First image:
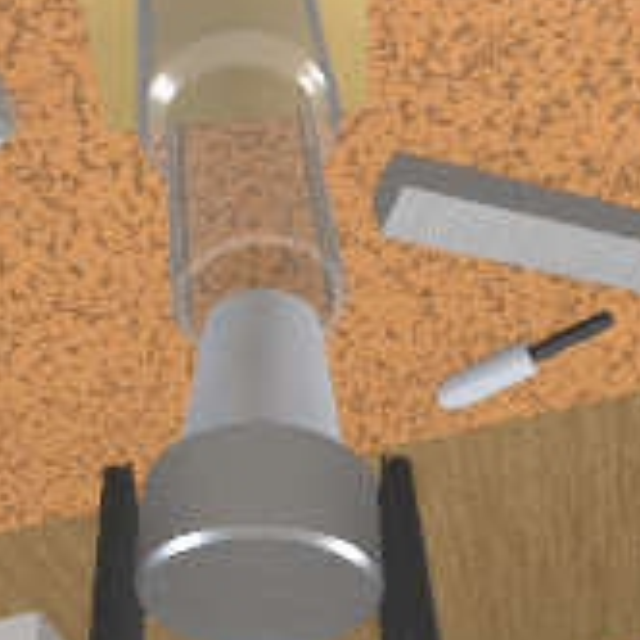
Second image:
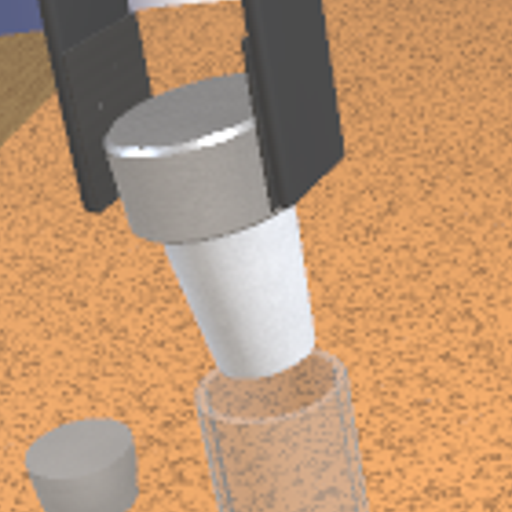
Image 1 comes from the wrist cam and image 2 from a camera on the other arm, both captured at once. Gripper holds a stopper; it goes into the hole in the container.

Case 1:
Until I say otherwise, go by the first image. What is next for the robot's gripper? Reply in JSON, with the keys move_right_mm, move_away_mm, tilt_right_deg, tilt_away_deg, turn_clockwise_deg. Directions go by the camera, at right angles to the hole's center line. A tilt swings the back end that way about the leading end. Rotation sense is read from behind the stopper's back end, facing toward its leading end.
{"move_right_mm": 0.0, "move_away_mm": 0.4, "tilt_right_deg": 5, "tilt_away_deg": -3, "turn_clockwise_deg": 0}
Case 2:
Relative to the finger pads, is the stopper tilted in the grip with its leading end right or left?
Right
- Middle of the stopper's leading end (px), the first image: (262, 330)
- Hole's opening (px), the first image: (259, 303)
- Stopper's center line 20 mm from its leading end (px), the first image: (261, 437)
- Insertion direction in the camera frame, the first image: [-0.08, -0.76, 0.65]
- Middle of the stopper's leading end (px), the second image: (266, 351)
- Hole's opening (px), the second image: (270, 383)
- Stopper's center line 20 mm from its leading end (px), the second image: (235, 248)
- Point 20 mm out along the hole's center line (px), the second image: (253, 280)
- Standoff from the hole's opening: 6.3 mm
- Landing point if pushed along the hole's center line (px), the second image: (271, 382)
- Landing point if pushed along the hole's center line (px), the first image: (259, 302)
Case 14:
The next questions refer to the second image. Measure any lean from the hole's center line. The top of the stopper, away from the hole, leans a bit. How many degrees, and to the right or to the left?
6° to the left
